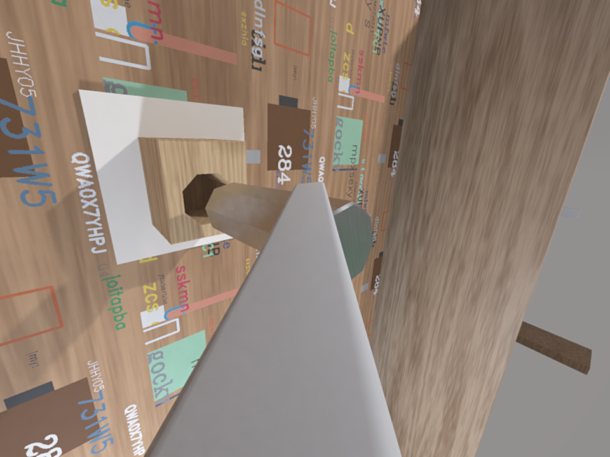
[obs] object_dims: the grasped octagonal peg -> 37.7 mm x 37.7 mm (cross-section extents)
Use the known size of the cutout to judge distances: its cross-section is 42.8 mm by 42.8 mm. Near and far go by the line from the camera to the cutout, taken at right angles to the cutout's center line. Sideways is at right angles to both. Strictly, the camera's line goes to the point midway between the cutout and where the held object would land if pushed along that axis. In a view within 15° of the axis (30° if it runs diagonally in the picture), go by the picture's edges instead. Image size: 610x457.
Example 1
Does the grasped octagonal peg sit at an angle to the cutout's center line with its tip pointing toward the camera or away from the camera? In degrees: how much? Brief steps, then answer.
Tip at [231, 208]
50 mm back along its center line: [265, 219]
If it were straight, that would be at [265, 224]
The difference has a component of 2.6 px toward the camera
At about 1.27 px/mm, that's 2.6 / 1.27 = 2.0 mm
Its tail end leans asin(2.0 / 50) = 2° that way, so its tip points away from the camera
=> Away, 2°
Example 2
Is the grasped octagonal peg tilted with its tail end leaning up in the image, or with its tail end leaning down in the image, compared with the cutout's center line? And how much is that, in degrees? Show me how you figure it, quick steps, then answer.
Tip at [231, 208]
50 mm back along its center line: [265, 219]
If it were straight, that would be at [265, 224]
The difference has a component of 4.7 px up in the image
At about 1.55 px/mm, that's 4.7 / 1.55 = 3.0 mm
Its tail end leans asin(3.0 / 50) = 3° that way, so its tip points down in the image
=> Up, 3°
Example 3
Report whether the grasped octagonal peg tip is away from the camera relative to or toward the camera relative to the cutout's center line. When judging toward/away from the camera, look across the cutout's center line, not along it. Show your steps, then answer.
Tip at [231, 208], cutout at [210, 199]
Gap along the axis ≈ 30.3 mm
Pushed straight in, it lands at [215, 200]
Its miss has a component of 5.3 px away from the camera
Scale that way ≈ 1.14 px/mm
Offset = 5.3 / 1.14 = 4.6 mm
=> Away
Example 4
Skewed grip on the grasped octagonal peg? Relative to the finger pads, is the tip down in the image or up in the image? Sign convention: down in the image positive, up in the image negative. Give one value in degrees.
6
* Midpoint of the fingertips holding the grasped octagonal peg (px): [315, 230]
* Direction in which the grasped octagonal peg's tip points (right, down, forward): [-0.66, -0.19, 0.72]
